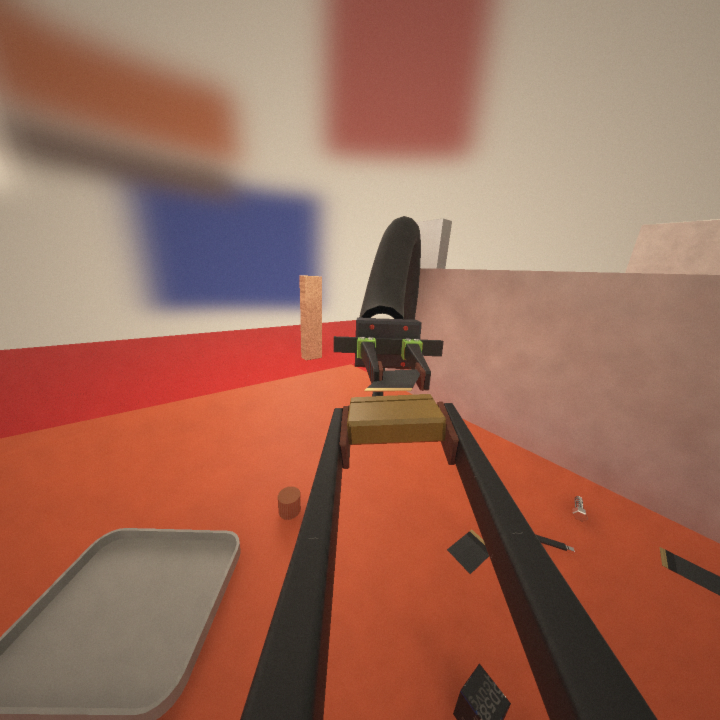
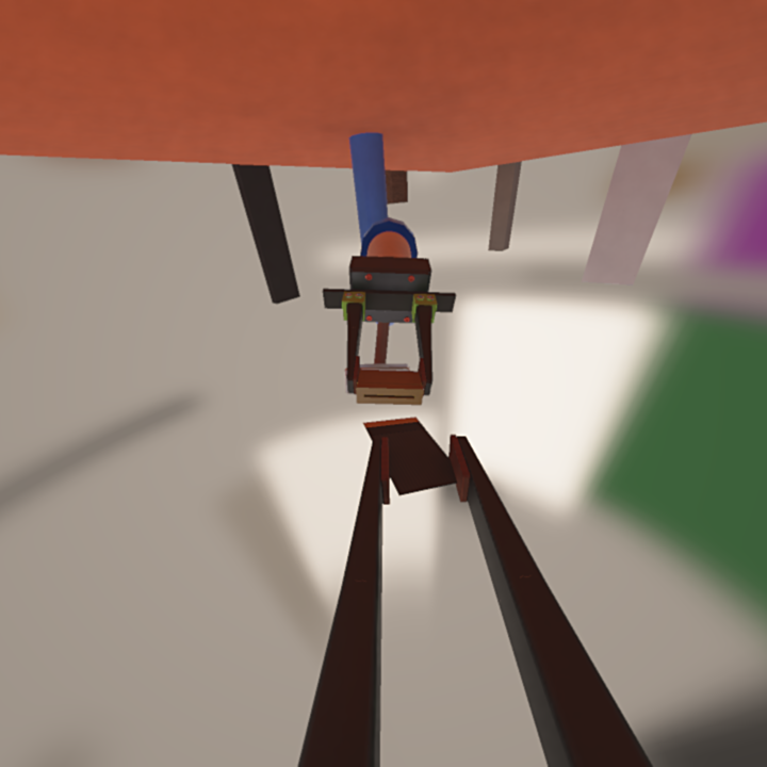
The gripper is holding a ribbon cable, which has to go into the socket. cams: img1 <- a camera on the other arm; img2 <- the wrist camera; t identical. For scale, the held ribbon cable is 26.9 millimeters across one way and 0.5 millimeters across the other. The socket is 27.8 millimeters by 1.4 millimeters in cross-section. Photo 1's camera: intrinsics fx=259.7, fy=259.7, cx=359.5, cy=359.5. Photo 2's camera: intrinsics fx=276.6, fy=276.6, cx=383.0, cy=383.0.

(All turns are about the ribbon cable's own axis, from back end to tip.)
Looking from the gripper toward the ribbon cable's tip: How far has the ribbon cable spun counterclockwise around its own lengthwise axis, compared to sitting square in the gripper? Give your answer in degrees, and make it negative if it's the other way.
-11

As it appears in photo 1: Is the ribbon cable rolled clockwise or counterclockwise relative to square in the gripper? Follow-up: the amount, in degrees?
11° counterclockwise

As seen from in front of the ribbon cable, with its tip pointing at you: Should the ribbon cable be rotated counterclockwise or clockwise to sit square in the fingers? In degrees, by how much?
11° clockwise

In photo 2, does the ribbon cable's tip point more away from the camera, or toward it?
away

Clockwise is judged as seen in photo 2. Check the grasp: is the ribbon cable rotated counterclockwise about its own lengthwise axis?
no
